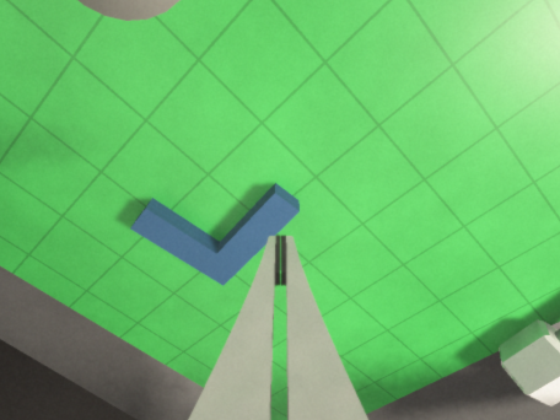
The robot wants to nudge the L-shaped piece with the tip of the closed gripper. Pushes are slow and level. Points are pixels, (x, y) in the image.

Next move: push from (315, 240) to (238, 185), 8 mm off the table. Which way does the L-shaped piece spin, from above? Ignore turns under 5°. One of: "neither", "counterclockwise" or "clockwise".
counterclockwise
